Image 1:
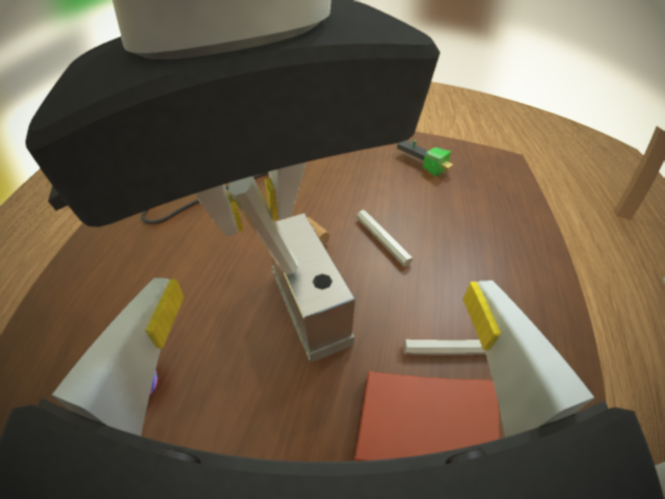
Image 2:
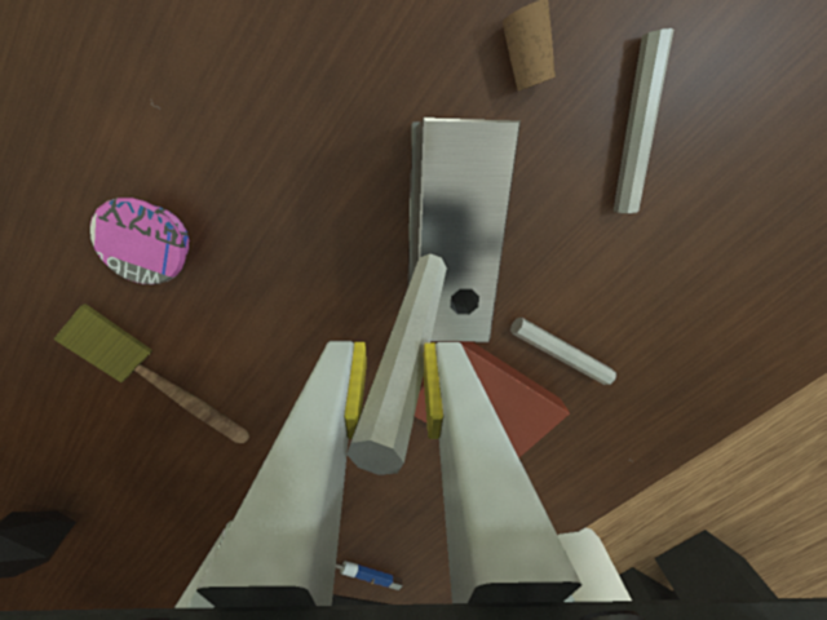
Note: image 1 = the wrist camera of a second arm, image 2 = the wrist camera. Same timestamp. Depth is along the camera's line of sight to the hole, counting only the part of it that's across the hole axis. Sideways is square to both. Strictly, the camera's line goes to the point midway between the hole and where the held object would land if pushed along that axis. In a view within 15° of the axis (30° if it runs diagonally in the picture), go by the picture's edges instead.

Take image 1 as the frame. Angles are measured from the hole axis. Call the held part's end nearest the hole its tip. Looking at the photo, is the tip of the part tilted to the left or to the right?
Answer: To the right.
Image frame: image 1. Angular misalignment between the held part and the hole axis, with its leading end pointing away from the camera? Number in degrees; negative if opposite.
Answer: 13.4
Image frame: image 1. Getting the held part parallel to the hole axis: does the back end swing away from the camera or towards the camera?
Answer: away
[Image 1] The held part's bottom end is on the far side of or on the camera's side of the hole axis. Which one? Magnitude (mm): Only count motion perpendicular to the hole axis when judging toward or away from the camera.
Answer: far side, 10.3 mm
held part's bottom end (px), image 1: (289, 266)
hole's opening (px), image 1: (322, 281)
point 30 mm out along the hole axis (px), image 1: (320, 242)
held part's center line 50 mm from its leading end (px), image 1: (258, 214)
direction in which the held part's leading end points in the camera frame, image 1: [0.14, 0.47, 0.87]
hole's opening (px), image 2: (464, 301)
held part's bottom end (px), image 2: (430, 267)
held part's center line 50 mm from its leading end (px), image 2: (398, 376)
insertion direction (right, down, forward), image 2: [-0.02, -0.41, 0.91]
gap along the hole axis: 4.2 mm
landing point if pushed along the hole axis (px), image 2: (429, 263)
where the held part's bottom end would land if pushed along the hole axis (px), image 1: (290, 270)
